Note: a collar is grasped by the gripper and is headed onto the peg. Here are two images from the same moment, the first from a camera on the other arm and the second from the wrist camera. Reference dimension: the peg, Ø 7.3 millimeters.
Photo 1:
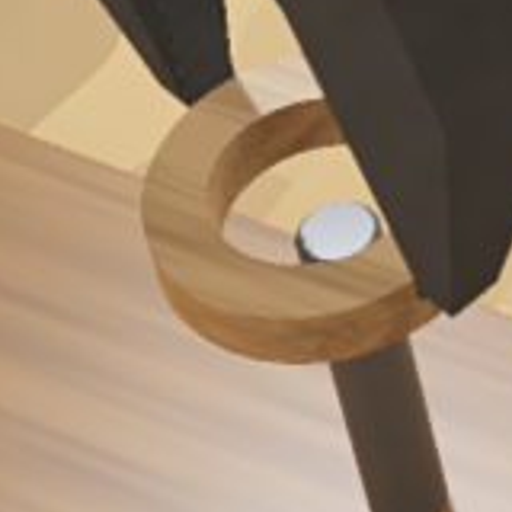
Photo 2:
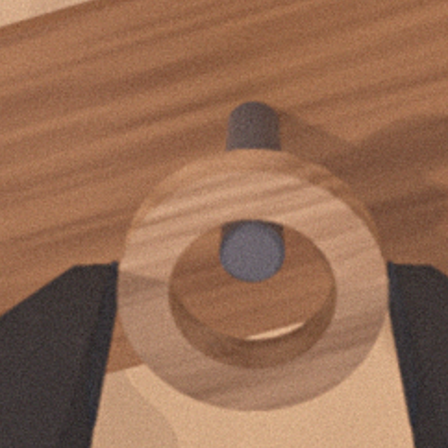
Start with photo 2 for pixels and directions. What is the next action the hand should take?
It's lined up and straight, so push it straight on.
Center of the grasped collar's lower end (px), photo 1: (328, 227)
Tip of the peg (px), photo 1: (337, 230)
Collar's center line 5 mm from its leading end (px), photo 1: (317, 188)
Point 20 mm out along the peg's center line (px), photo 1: (294, 71)
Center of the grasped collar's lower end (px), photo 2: (253, 267)
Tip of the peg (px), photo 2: (252, 256)
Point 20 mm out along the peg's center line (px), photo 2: (251, 351)
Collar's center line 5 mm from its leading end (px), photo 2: (252, 289)
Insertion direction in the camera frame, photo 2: [0.00, -0.34, 0.94]
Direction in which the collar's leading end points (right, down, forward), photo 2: [0.01, -0.34, 0.94]
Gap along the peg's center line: 1.2 mm
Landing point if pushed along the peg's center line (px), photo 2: (253, 262)
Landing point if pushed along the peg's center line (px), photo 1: (330, 237)
